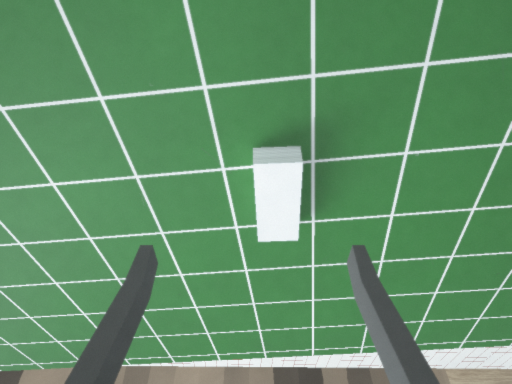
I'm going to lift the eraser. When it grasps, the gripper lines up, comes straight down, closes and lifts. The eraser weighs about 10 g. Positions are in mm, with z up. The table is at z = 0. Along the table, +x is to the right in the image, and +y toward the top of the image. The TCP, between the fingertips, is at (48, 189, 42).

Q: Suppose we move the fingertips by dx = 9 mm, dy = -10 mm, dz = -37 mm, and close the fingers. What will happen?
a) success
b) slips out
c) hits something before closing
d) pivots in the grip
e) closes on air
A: a
